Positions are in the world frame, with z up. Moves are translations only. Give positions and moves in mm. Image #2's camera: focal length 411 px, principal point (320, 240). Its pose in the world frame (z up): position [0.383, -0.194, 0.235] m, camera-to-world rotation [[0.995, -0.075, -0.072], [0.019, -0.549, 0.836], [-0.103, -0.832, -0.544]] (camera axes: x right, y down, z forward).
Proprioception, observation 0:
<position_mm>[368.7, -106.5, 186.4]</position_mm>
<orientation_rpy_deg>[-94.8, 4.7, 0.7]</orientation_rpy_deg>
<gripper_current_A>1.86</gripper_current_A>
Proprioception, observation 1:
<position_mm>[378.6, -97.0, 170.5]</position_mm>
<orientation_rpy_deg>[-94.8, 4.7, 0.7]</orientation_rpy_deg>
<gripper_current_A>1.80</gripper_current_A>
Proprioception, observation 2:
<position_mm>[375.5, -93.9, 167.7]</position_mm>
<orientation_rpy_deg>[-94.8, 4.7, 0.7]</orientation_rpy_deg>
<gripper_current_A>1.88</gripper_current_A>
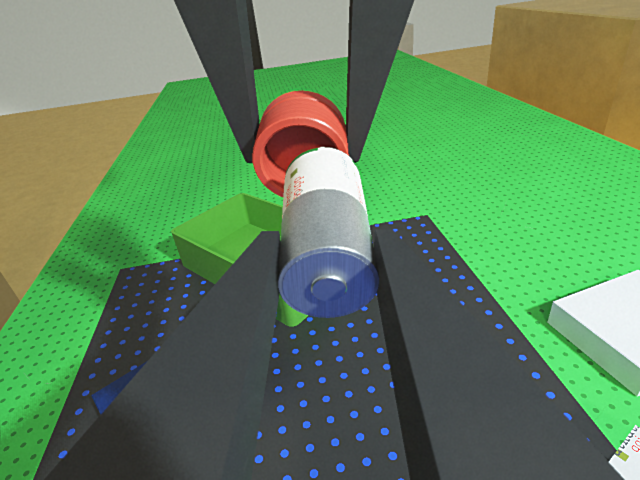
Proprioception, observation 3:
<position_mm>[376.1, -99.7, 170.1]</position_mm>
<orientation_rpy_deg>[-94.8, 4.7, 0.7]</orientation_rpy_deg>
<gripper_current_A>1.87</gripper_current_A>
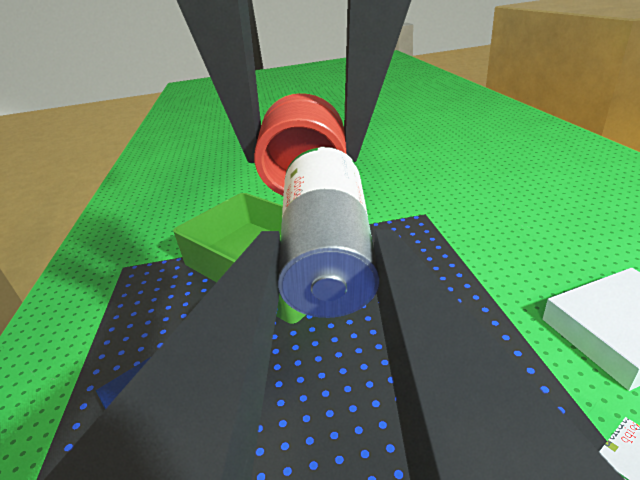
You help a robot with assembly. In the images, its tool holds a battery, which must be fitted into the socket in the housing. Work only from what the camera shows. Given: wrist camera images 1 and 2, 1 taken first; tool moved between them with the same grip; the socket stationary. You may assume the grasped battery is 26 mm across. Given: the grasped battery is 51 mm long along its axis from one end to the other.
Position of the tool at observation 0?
[368.7, -106.5, 186.4]
